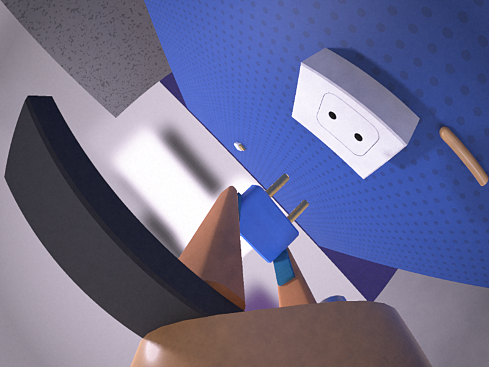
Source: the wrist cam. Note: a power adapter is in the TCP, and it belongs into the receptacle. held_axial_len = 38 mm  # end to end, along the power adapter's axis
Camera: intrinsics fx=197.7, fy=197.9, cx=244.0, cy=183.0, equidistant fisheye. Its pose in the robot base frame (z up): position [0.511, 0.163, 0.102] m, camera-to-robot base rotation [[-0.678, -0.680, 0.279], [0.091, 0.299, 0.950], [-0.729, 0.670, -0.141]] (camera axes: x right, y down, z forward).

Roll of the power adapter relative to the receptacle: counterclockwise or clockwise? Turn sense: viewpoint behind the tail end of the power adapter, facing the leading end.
Clockwise
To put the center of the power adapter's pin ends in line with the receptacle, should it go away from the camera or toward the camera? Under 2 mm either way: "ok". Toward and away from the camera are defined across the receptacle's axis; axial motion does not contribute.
Toward
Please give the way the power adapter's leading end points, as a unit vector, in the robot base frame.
[0.00, 0.00, -1.00]
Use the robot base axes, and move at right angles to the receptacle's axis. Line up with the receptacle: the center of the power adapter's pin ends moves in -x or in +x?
+x
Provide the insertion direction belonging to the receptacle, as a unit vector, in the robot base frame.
[0.00, 0.00, -1.00]
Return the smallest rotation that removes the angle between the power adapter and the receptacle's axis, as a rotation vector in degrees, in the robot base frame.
[0, 0, 0]
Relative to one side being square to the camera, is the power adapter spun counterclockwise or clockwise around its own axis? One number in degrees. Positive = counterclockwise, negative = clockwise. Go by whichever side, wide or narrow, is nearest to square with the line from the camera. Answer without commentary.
-25
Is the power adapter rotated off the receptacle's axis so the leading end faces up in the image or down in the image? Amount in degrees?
0°
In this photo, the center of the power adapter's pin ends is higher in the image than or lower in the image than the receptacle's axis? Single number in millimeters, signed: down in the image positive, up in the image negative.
4.4
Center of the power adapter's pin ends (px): [297, 189]
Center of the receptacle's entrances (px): [345, 126]
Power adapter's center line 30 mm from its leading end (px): [256, 229]
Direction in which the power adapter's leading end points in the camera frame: [0.73, -0.67, 0.14]
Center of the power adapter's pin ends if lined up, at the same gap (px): [297, 176]
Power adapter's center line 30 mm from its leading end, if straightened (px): [256, 229]
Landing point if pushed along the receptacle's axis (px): [341, 141]
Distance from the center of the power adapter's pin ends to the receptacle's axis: 14.3 mm
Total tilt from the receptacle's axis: 0°
